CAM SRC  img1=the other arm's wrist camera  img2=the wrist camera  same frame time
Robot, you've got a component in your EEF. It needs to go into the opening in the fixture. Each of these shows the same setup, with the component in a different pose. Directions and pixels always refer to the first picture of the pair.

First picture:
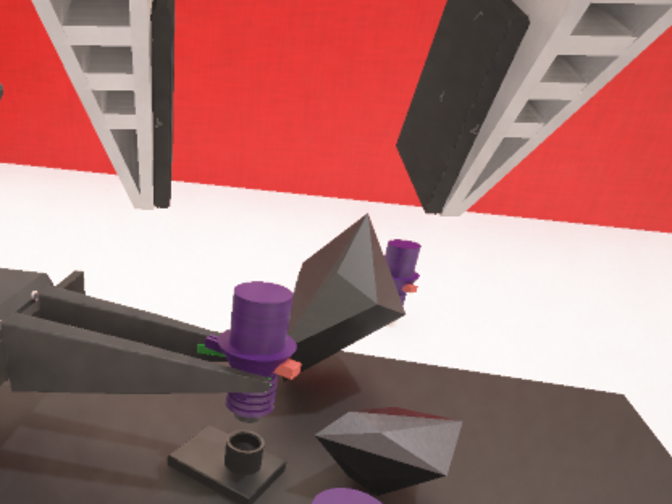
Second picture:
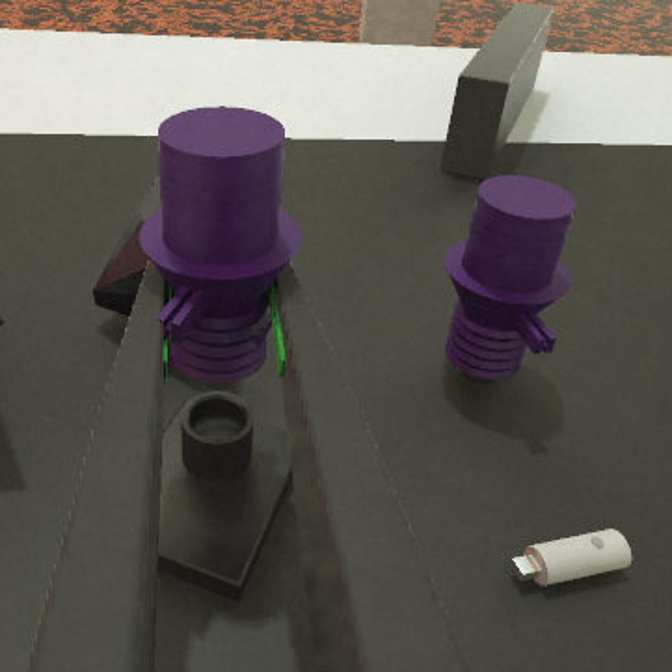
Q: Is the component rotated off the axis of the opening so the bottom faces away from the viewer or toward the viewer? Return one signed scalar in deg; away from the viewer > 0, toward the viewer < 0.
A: 0
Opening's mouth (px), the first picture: (245, 441)
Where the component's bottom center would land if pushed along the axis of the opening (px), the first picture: (244, 441)

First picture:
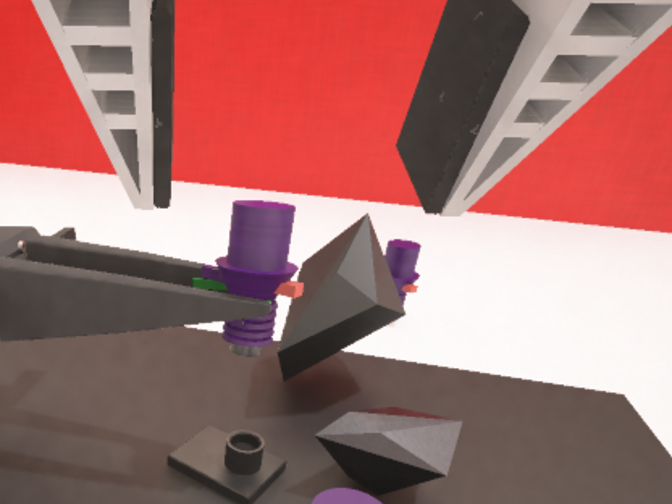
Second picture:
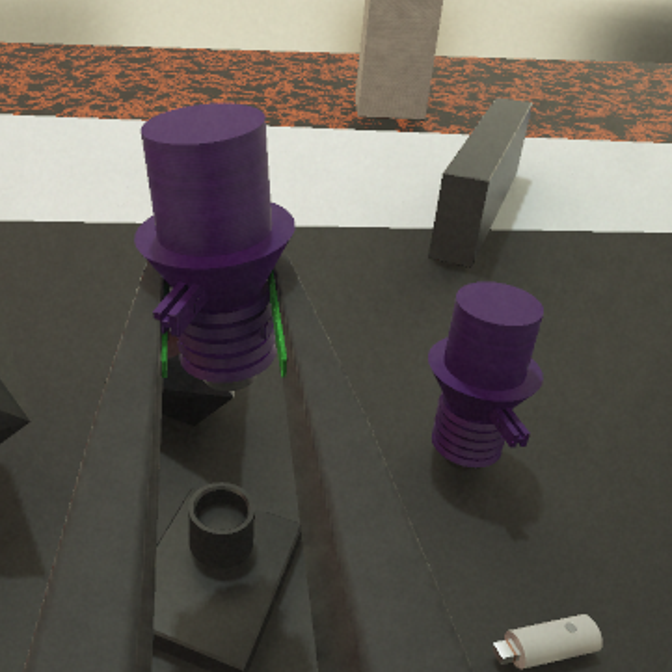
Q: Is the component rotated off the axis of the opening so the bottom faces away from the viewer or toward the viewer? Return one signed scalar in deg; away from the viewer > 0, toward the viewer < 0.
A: -6
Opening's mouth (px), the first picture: (245, 441)
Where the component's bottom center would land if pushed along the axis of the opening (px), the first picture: (235, 441)

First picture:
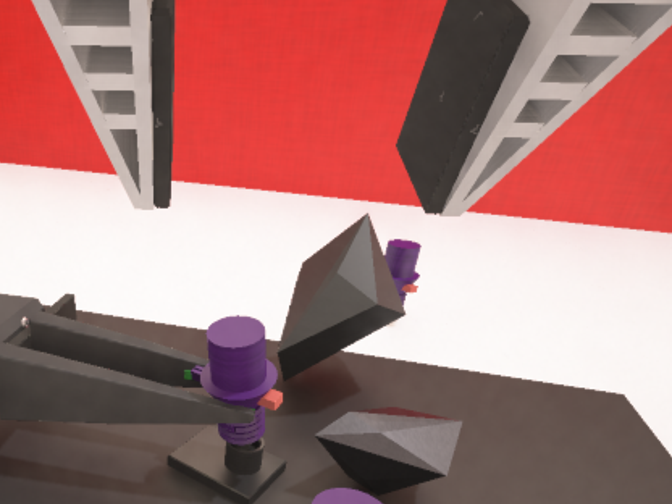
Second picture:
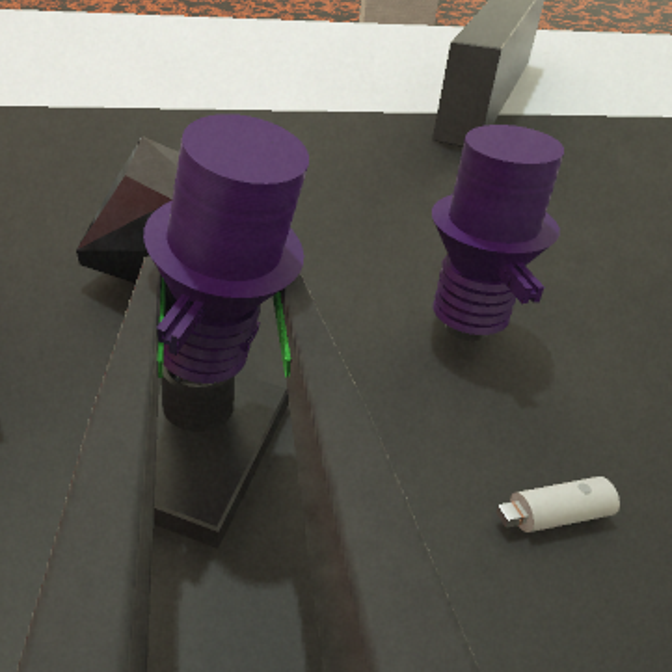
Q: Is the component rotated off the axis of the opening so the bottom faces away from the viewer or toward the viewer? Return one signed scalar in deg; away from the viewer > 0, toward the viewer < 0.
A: 9
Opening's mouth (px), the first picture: (245, 441)
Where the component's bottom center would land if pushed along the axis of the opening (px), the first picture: (241, 440)

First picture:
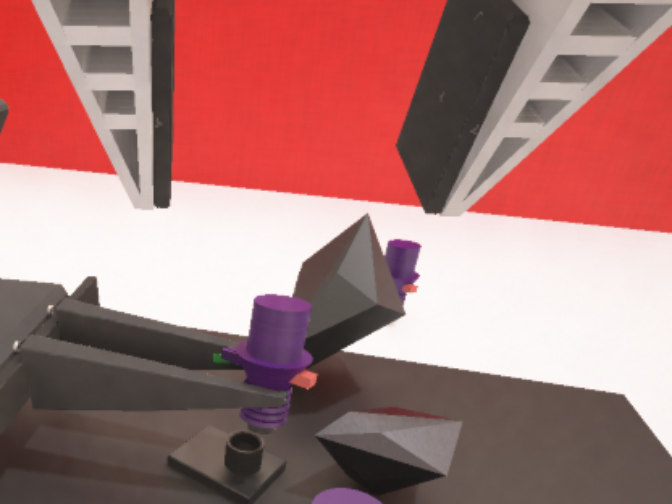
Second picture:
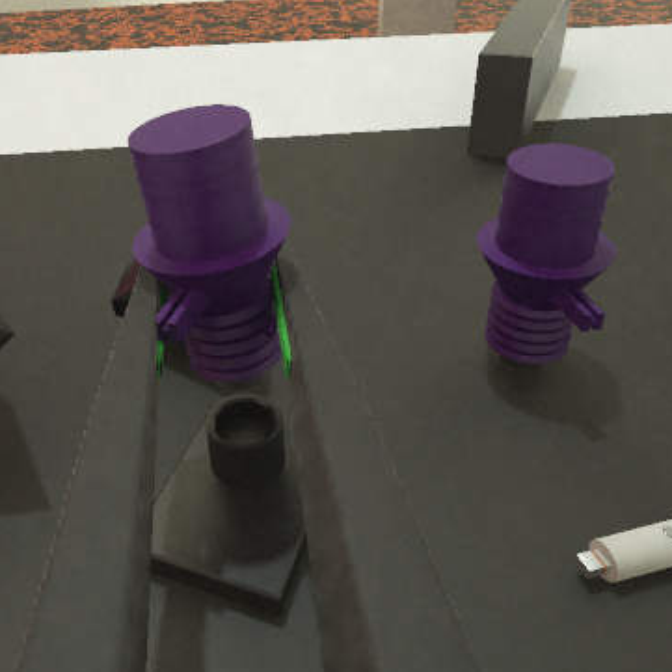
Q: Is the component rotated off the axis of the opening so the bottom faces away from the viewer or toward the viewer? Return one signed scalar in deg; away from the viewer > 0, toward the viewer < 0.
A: -6
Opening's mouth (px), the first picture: (245, 441)
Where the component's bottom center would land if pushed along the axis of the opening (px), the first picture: (258, 443)

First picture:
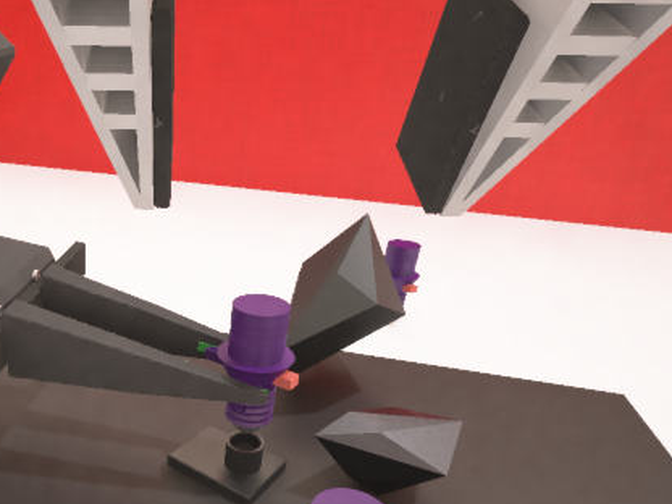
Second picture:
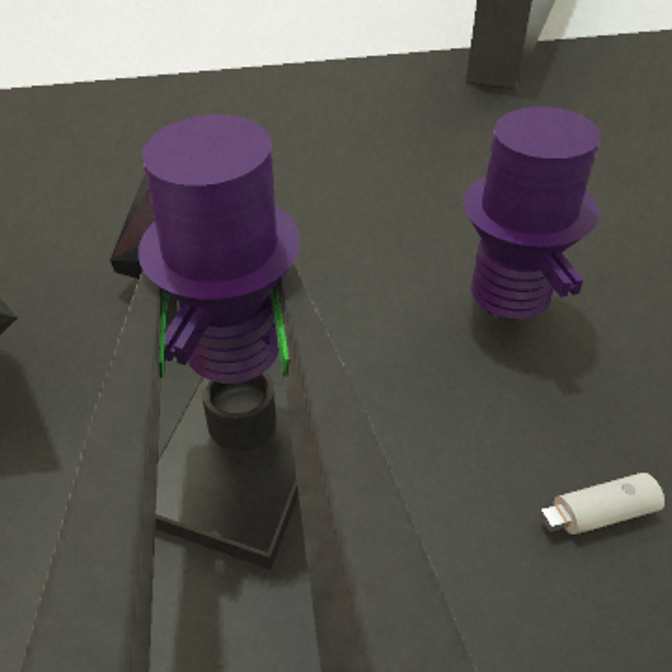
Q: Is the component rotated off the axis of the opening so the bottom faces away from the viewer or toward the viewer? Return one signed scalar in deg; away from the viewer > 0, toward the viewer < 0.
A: 0
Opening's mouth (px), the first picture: (245, 441)
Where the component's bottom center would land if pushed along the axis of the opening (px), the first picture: (245, 441)
